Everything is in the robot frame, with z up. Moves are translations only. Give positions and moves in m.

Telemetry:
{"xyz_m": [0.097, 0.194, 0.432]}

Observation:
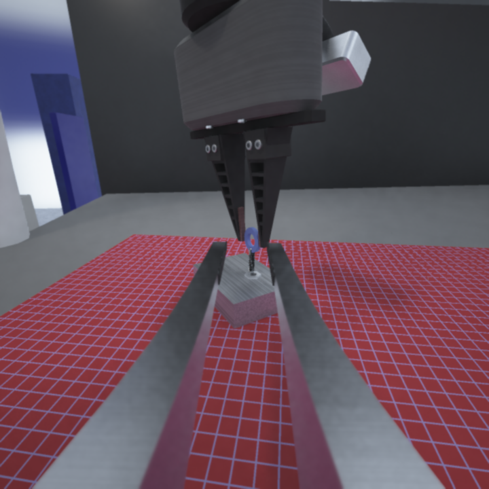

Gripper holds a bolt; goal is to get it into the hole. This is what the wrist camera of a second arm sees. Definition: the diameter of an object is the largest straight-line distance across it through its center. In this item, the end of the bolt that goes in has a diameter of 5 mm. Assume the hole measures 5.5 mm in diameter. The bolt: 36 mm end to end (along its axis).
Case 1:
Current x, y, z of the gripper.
[0.097, 0.194, 0.432]
